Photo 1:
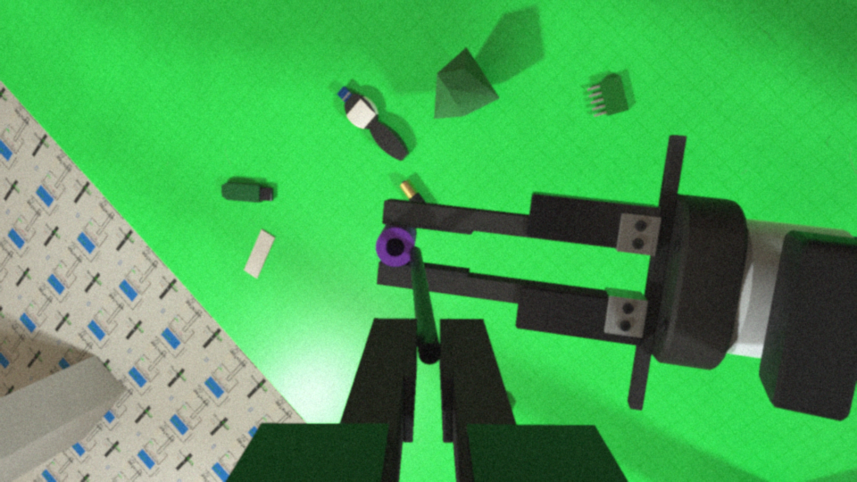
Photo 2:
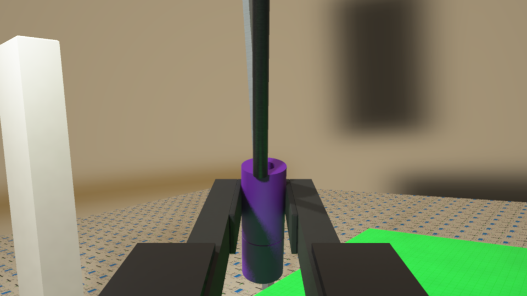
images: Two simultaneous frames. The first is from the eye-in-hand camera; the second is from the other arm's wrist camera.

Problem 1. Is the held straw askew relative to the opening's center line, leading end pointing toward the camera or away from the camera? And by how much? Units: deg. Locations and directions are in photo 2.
3 deg away
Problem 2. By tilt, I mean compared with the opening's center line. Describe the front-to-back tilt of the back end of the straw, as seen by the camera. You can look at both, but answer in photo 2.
Leaning toward the camera
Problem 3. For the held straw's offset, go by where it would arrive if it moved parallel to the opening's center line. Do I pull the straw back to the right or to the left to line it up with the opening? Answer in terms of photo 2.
right
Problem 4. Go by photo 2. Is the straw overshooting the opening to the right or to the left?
left
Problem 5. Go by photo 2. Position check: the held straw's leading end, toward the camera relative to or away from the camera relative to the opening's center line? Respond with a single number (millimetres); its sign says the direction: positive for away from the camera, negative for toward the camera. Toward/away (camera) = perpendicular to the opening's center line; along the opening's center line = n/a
-9.5
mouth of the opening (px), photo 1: (395, 247)
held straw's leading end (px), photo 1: (415, 252)
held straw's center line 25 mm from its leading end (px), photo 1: (416, 262)
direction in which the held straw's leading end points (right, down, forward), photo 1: [-0.04, -0.16, 0.99]
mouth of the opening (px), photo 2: (263, 165)
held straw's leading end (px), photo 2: (260, 174)
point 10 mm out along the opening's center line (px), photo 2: (264, 141)
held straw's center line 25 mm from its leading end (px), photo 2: (260, 110)
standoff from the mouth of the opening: 0.3 mm
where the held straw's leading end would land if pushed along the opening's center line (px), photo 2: (260, 175)
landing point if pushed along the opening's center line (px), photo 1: (415, 252)
